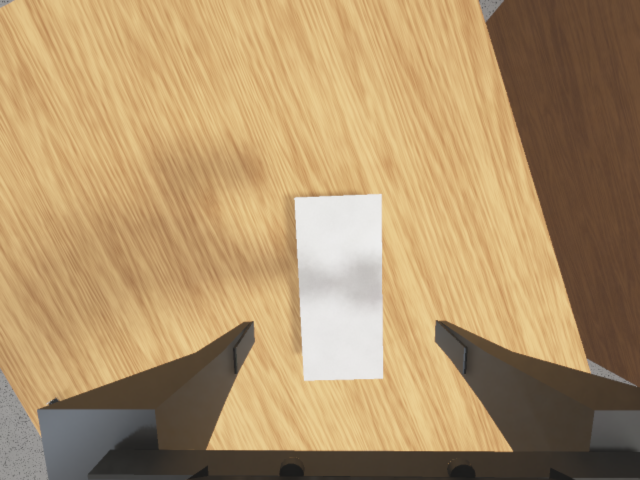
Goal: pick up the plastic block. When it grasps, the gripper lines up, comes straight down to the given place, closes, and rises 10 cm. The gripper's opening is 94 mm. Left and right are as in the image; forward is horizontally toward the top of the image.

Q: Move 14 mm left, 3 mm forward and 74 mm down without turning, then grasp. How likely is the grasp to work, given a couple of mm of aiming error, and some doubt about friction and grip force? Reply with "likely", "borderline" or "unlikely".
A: borderline
